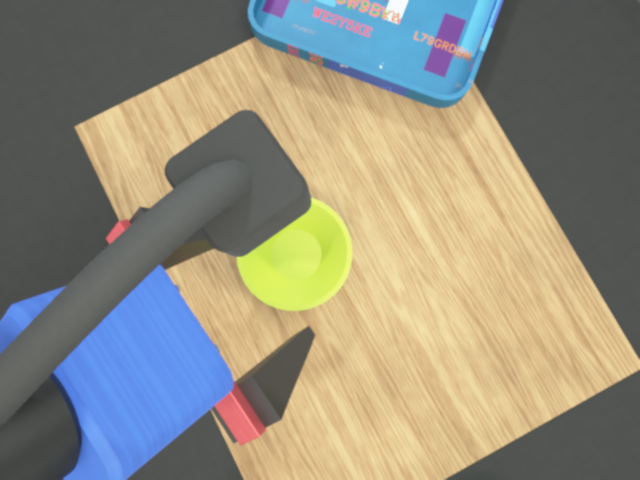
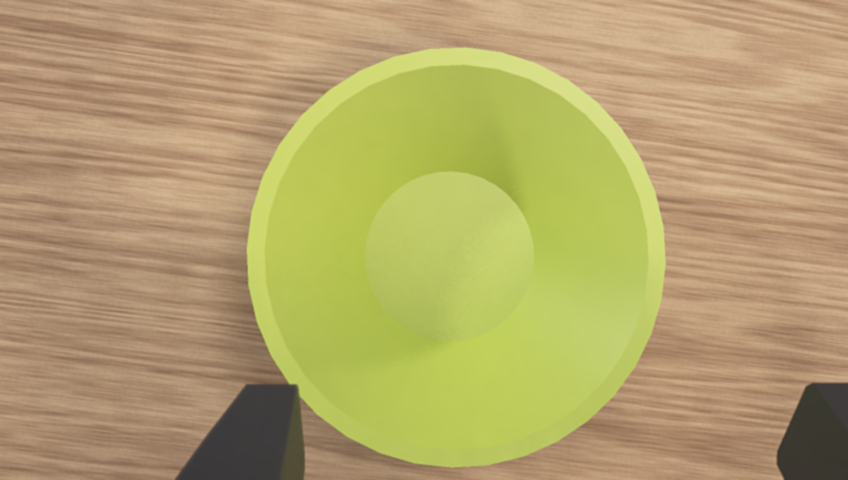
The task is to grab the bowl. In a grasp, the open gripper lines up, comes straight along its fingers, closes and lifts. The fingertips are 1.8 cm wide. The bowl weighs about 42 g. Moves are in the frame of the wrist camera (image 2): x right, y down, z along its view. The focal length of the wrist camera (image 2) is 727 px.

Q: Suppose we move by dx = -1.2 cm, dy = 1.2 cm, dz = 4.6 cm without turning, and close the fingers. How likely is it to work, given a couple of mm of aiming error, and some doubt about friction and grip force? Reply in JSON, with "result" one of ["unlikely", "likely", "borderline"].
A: {"result": "unlikely"}
